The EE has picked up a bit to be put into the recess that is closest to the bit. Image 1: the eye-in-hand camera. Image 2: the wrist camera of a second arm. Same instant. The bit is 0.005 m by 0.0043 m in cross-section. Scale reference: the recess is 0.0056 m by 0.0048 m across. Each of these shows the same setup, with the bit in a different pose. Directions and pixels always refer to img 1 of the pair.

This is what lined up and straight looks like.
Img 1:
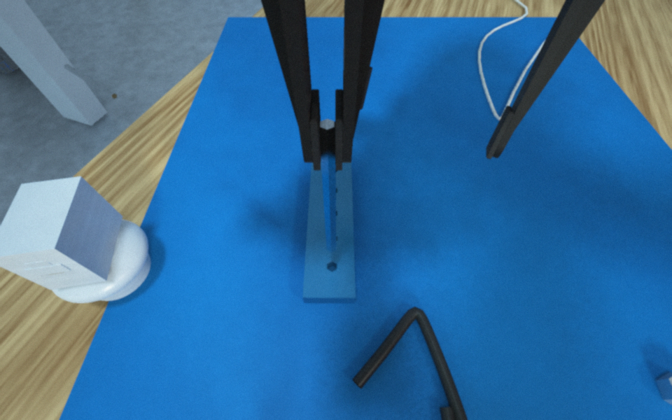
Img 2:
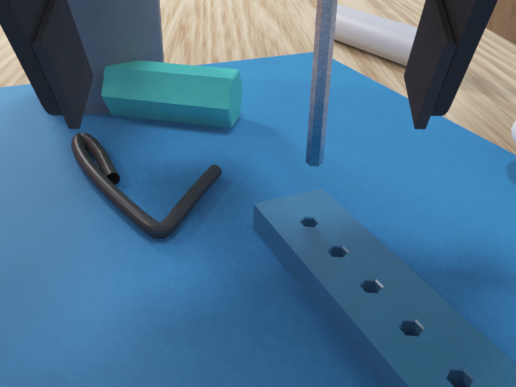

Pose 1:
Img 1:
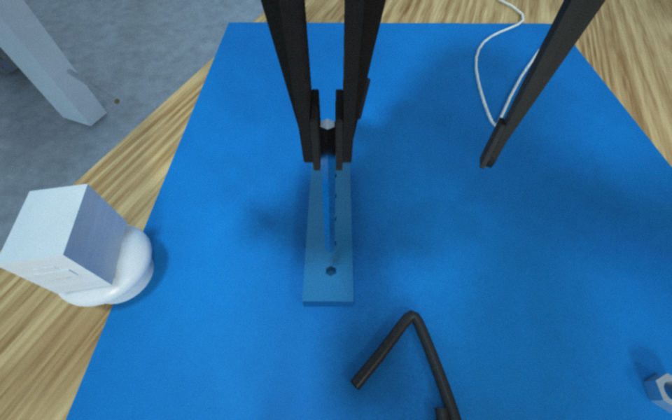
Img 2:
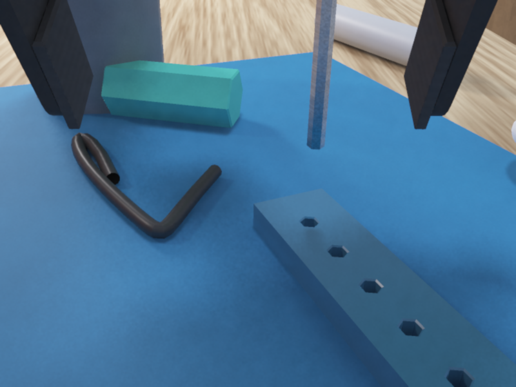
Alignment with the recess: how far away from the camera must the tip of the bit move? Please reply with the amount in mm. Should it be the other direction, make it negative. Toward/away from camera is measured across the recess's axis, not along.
0.0
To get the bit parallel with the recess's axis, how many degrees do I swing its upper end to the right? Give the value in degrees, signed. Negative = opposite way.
0
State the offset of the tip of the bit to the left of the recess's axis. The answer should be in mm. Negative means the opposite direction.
0.0
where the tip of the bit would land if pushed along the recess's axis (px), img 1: (330, 270)

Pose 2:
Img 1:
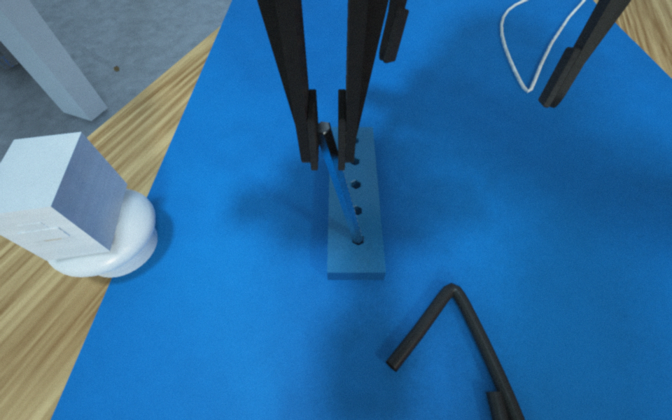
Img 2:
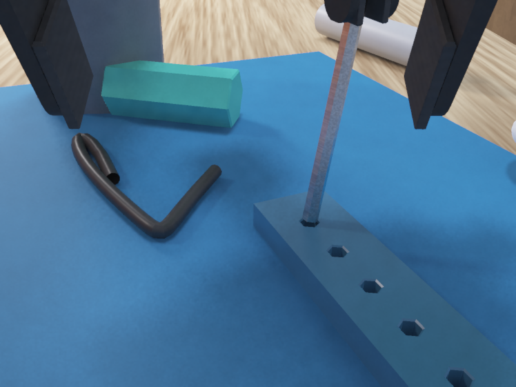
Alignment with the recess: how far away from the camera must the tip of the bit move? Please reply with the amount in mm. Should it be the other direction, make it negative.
0.1
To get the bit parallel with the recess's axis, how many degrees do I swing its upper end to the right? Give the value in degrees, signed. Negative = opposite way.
10
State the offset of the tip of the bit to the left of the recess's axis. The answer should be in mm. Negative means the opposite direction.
0.1
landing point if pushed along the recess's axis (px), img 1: (357, 239)

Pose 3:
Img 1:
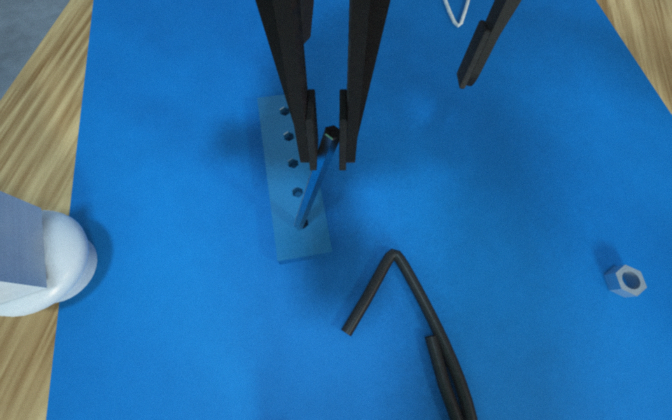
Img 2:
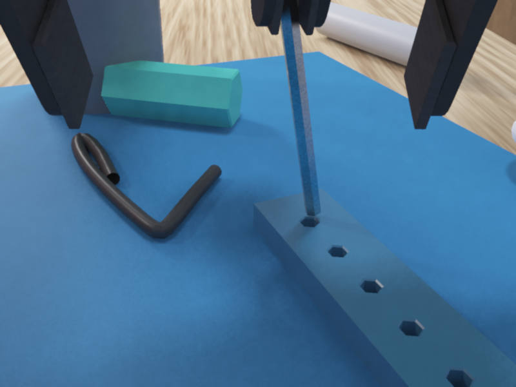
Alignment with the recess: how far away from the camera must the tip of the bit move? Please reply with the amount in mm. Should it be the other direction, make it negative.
1.3
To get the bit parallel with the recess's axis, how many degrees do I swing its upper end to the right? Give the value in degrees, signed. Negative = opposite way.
-12
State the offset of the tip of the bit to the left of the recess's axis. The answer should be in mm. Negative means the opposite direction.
2.0
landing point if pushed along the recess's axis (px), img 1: (298, 226)
